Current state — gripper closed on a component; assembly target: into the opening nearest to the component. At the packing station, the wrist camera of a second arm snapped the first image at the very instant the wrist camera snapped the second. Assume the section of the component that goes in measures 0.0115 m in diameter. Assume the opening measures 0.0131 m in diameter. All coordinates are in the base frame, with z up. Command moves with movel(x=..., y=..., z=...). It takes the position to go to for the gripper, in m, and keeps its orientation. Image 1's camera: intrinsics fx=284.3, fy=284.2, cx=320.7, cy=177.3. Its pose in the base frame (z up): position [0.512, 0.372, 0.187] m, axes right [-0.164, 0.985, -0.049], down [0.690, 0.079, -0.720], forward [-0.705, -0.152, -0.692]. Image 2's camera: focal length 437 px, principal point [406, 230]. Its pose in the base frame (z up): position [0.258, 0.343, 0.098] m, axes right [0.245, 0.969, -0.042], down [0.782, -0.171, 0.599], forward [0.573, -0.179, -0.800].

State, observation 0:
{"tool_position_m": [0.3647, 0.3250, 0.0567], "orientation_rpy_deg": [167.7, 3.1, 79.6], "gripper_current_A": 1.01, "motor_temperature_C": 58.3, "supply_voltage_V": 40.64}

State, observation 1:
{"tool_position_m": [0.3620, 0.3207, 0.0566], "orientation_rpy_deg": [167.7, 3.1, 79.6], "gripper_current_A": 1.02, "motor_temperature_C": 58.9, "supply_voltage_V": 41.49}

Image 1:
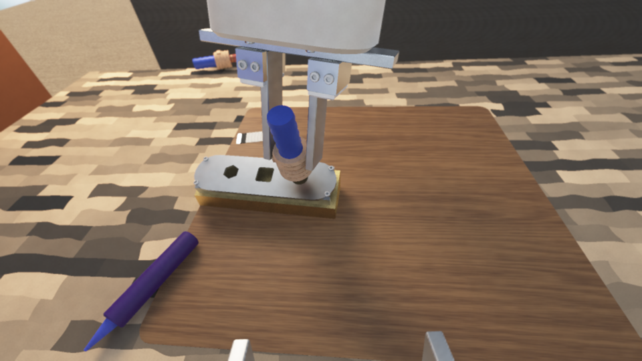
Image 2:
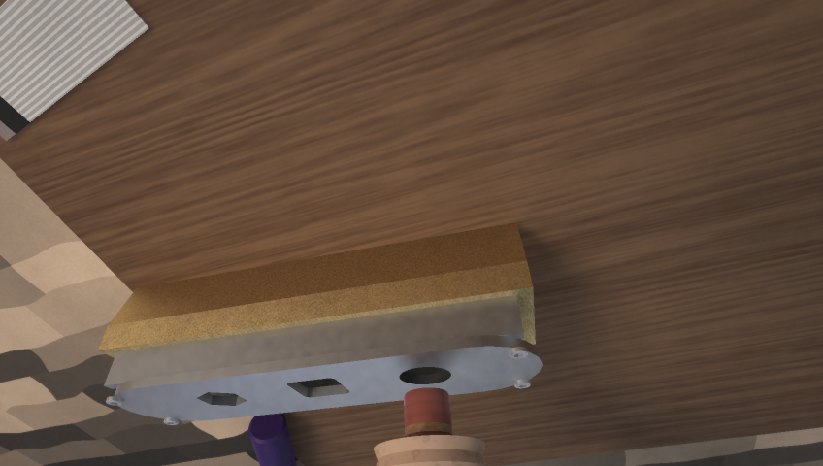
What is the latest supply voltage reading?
41.49 V
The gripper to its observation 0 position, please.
movel(x=0.3647, y=0.3250, z=0.0567)
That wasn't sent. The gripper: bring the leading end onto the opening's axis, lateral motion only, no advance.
movel(x=0.3620, y=0.3207, z=0.0566)
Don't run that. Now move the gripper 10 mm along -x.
movel(x=0.3520, y=0.3207, z=0.0566)
